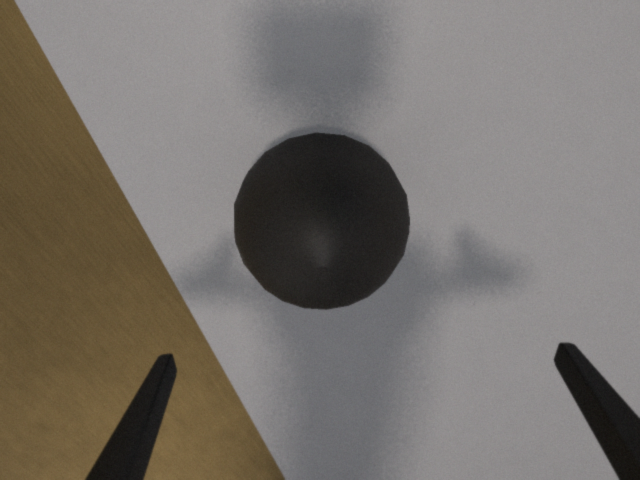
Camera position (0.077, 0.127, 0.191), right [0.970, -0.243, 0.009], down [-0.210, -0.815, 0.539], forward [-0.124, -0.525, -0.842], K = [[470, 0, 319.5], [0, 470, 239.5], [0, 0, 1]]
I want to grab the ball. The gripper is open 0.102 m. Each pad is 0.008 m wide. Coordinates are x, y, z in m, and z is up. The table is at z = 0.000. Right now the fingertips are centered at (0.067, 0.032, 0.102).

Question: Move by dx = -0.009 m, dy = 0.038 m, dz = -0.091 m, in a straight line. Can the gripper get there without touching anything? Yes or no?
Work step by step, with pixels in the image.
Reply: Path of the gripper's tip: (364, 357) to (301, 120)
Height above the table: 0.102 m to 0.012 m
Nothing is in the way.
Answer: Yes

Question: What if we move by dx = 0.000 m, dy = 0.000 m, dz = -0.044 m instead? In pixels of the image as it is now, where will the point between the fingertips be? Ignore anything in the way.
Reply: (353, 262)
